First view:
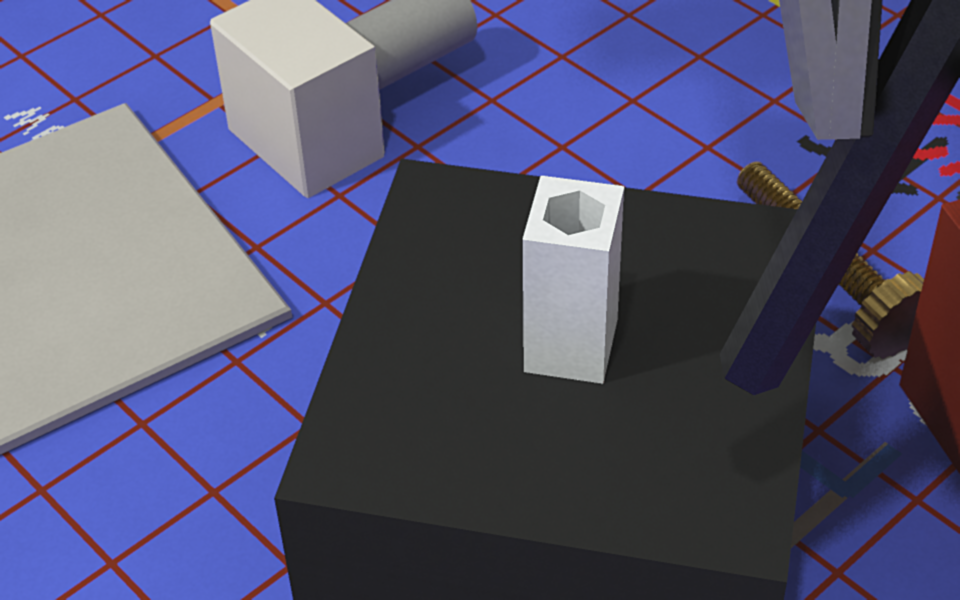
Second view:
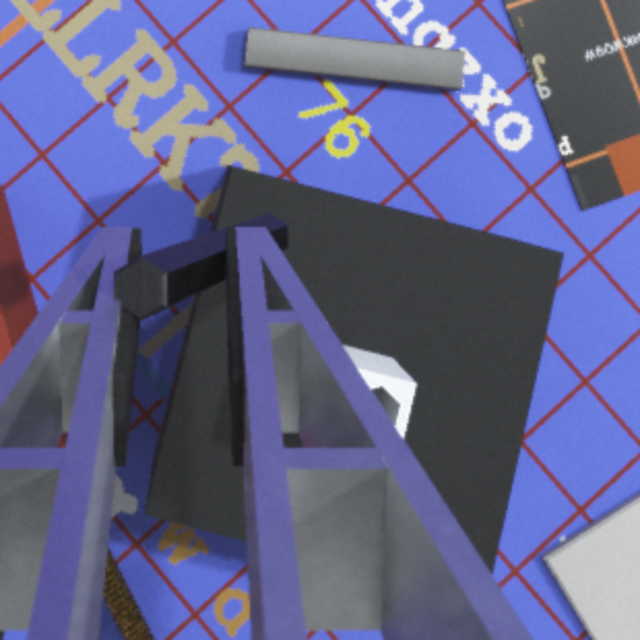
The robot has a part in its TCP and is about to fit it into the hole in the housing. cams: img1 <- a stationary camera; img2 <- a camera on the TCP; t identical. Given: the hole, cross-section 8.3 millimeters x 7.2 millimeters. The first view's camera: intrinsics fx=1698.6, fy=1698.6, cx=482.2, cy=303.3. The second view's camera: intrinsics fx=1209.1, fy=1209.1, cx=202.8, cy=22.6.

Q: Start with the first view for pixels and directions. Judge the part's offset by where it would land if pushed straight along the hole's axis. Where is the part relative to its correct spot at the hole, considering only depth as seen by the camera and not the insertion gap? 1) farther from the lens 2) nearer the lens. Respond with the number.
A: 2

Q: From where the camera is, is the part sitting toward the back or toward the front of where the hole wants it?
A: front

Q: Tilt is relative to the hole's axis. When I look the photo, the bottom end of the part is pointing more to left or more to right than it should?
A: left

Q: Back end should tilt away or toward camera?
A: toward

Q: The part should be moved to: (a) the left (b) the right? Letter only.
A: a

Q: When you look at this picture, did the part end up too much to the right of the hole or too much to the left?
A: right

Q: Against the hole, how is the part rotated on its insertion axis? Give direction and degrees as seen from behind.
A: Anticlockwise 14°

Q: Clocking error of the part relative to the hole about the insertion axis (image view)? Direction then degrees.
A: CCW 14 deg

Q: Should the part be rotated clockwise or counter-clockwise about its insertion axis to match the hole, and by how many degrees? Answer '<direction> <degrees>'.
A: clockwise 14
